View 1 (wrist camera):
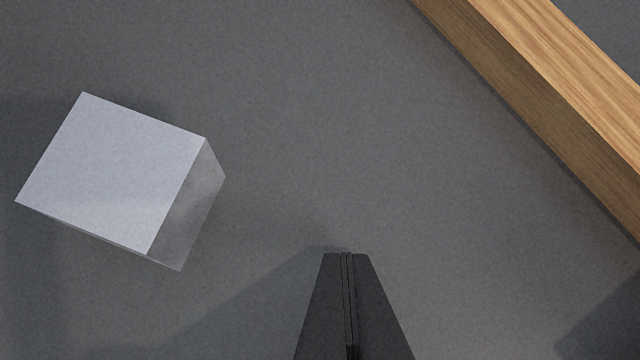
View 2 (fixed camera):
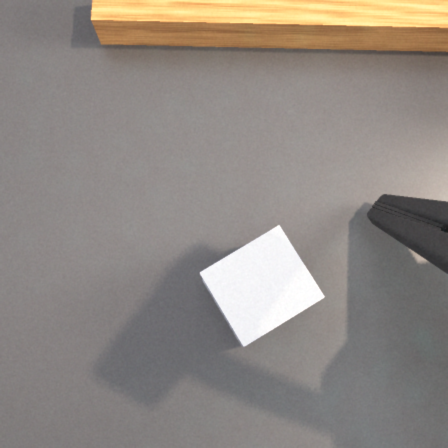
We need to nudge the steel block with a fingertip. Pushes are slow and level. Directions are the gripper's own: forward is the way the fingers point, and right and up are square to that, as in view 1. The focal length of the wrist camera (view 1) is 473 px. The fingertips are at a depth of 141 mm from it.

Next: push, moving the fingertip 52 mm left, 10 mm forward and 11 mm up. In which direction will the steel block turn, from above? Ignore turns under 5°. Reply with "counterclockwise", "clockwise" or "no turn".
no turn
